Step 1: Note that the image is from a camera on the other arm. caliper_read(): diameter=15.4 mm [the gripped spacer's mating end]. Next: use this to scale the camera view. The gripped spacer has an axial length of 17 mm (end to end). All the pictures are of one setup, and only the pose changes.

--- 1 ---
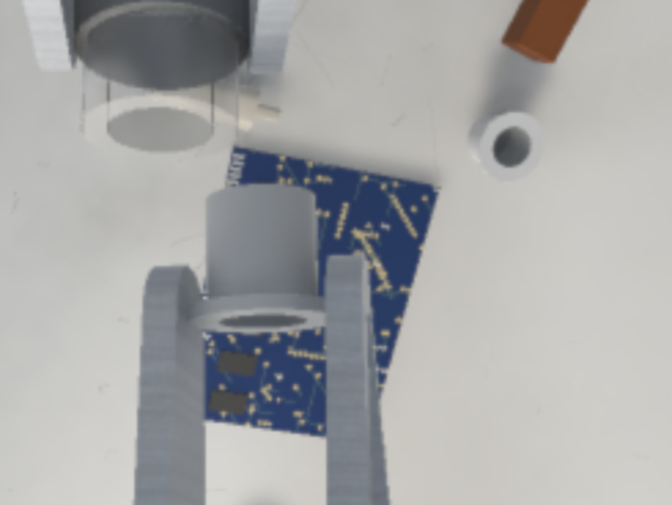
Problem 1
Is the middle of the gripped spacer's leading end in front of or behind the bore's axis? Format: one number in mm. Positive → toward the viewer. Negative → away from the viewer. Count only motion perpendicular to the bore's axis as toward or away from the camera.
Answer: +3.8

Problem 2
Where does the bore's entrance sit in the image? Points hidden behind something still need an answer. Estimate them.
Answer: (160, 131)

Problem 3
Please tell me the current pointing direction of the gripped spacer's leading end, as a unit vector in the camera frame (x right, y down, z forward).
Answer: [-0.02, -1.00, 0.10]

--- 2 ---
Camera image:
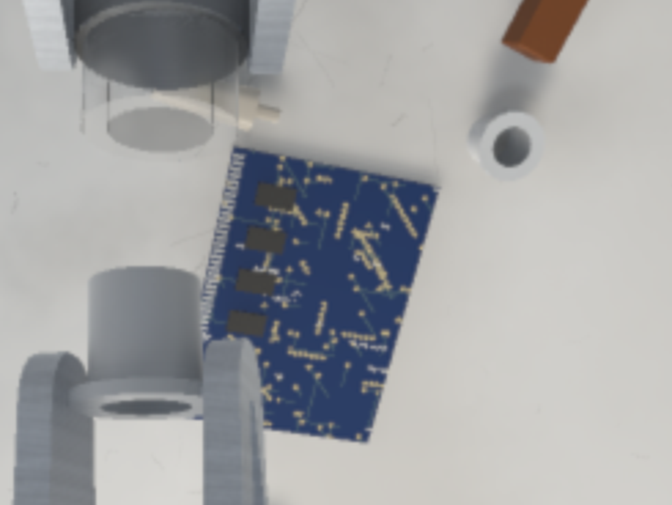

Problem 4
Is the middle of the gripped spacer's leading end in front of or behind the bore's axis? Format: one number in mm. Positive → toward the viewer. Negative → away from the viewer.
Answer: +5.1

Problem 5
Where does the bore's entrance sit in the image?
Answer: (160, 131)

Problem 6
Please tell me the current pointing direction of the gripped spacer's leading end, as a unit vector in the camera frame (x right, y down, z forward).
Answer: [-0.02, -0.98, 0.19]

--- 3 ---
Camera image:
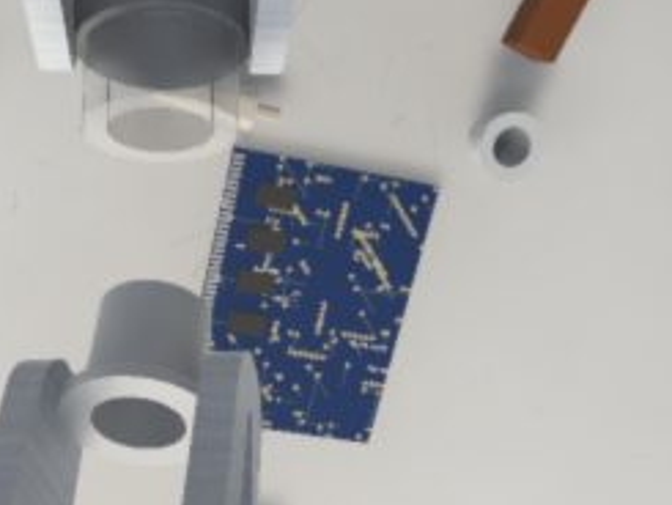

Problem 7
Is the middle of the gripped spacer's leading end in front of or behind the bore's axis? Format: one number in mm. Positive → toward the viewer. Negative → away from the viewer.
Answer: +5.4

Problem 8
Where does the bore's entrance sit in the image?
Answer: (160, 131)

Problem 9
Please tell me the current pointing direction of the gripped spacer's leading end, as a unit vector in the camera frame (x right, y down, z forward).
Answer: [0.10, -0.82, 0.56]

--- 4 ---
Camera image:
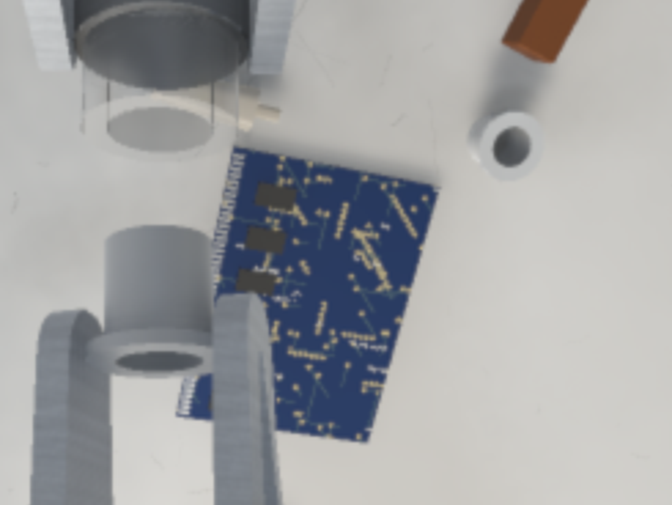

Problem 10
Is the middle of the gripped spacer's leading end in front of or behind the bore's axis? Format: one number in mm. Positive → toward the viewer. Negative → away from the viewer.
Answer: 0.0

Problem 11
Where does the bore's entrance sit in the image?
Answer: (160, 131)

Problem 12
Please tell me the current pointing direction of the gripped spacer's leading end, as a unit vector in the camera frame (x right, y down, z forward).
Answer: [-0.02, -0.98, 0.21]

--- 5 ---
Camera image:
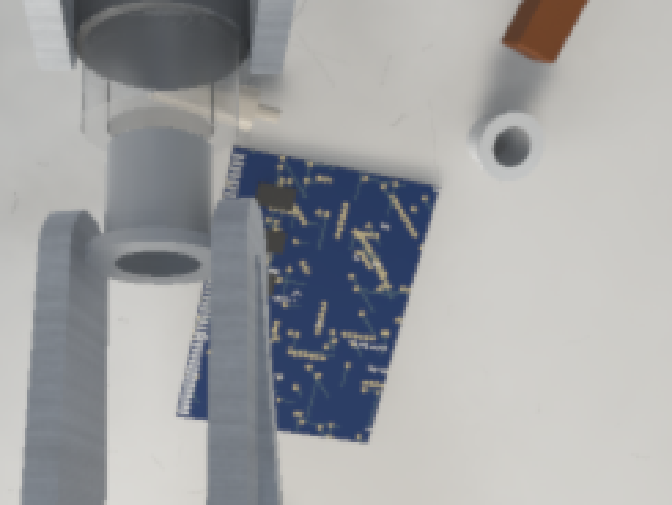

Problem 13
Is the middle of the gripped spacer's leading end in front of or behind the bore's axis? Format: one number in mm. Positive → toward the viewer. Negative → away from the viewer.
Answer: 0.0

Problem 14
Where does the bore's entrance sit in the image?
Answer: (160, 131)

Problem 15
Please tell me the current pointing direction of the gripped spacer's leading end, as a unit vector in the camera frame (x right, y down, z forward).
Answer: [0.01, -0.98, 0.19]

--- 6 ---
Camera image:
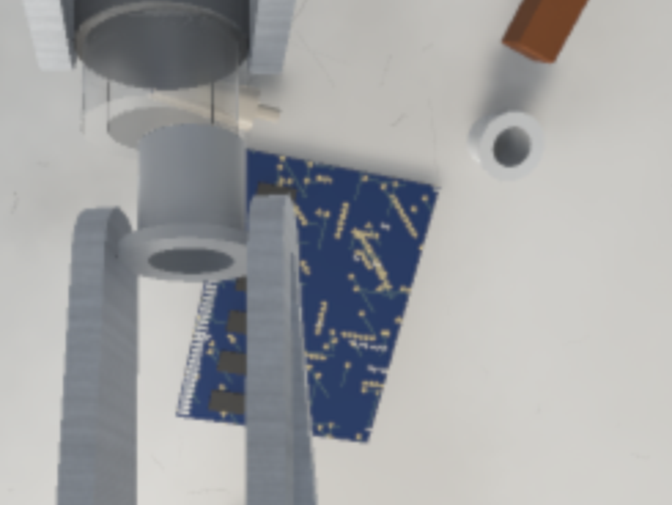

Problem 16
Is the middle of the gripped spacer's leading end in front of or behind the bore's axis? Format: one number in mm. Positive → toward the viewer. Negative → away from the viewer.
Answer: +0.6

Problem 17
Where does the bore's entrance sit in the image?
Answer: (160, 131)

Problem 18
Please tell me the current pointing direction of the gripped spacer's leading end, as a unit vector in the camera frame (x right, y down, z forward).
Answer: [0.01, -0.98, 0.19]

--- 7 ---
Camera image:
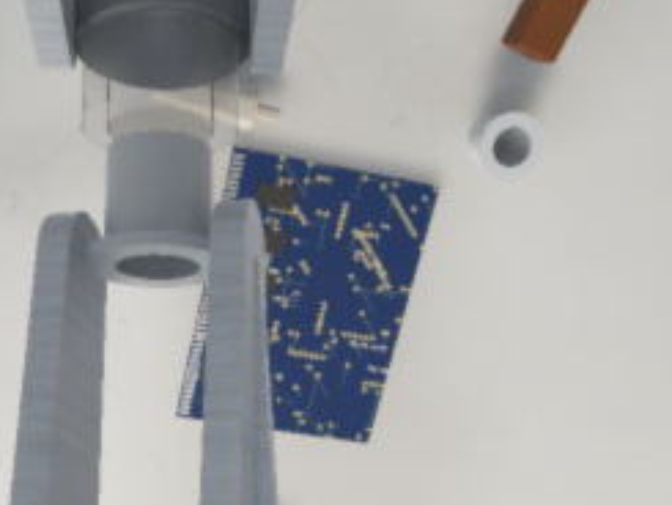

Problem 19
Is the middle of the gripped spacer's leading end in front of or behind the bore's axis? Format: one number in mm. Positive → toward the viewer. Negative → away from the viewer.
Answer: 0.0

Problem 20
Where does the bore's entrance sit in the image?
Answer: (160, 131)

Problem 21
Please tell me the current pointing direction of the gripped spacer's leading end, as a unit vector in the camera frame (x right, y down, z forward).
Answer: [0.01, -0.98, 0.19]

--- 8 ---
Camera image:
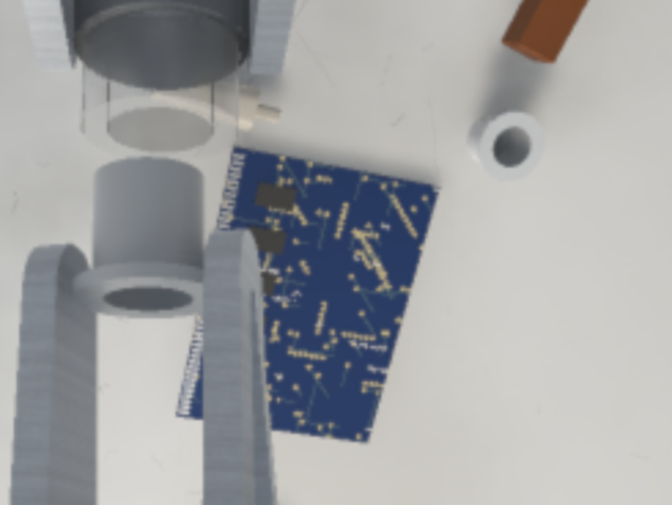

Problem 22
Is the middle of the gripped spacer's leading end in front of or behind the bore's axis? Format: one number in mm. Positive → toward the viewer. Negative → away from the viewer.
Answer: +5.3

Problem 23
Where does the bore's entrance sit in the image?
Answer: (160, 131)

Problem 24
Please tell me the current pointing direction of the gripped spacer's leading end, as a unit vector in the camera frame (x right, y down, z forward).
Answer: [0.00, -0.98, 0.19]
